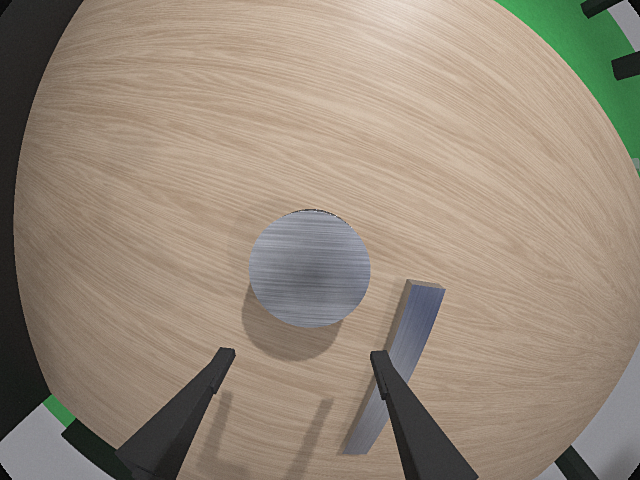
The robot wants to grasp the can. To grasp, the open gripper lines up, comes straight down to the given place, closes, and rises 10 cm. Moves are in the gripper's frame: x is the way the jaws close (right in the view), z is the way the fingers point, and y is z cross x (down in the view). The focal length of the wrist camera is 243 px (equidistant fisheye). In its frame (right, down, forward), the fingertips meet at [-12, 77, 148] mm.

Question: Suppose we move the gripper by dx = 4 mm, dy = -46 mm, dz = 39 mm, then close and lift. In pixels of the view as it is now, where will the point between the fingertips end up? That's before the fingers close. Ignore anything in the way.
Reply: [308, 274]

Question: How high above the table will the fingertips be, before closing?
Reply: 21 mm

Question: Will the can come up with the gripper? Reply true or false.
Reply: true

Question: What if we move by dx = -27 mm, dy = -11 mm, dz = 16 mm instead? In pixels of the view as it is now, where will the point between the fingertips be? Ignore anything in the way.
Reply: [265, 329]

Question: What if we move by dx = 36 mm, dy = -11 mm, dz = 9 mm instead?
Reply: [354, 335]
